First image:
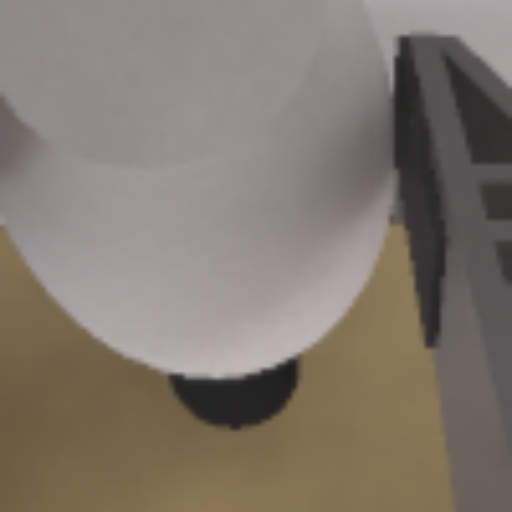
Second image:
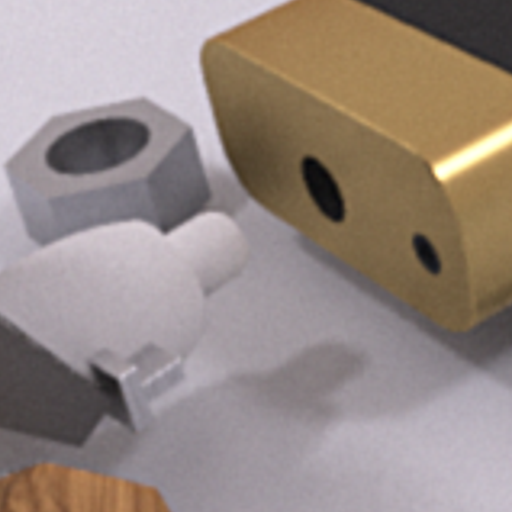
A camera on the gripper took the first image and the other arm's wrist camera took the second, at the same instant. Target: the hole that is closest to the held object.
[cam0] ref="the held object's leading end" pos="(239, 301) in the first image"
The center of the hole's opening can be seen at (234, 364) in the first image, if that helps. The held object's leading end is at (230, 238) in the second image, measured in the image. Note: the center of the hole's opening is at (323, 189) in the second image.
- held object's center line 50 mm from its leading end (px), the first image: (163, 44)
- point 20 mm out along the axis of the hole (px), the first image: (238, 295)
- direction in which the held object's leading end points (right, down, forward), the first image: [0.12, 0.40, 0.91]
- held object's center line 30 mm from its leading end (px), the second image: (82, 331)
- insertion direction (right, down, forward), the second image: [0.78, -0.45, 0.44]
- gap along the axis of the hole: 18.7 mm
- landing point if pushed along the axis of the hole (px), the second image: (322, 188)
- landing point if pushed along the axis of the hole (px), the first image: (235, 365)

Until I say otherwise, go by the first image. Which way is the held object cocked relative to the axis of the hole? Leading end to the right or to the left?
right

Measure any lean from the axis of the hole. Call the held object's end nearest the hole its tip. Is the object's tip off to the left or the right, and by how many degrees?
The right, 7°

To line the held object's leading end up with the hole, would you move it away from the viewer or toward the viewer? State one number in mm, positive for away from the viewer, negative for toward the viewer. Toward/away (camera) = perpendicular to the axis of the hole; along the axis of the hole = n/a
0.1

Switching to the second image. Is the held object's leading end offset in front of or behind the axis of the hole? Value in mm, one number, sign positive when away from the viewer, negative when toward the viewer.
0.1

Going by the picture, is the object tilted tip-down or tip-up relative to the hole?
tip-up

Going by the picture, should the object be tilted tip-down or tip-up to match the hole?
tip-down
